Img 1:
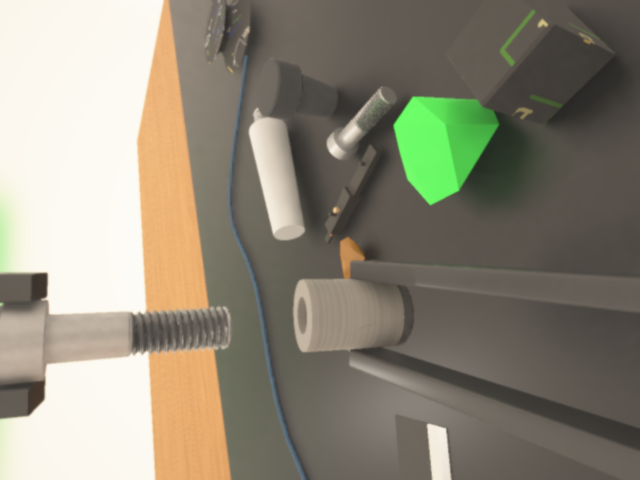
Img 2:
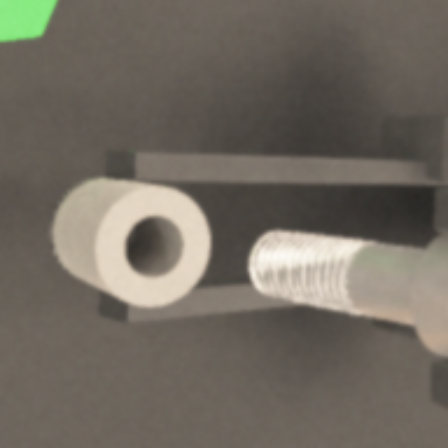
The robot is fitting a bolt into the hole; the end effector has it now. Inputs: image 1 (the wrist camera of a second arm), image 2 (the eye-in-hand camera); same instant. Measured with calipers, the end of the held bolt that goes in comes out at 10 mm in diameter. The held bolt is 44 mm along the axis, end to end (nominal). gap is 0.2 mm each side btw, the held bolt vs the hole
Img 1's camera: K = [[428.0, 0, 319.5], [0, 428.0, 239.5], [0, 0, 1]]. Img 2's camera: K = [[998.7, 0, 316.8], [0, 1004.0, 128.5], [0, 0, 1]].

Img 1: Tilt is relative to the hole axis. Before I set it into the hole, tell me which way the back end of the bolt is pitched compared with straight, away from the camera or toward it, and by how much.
Toward the camera by 11.6°
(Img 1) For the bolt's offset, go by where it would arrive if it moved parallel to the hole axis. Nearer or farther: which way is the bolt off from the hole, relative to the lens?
Nearer
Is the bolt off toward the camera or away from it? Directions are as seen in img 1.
toward
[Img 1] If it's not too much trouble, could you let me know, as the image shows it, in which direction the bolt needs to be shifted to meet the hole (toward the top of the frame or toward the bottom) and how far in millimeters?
Toward the top of the frame, 2.1 mm
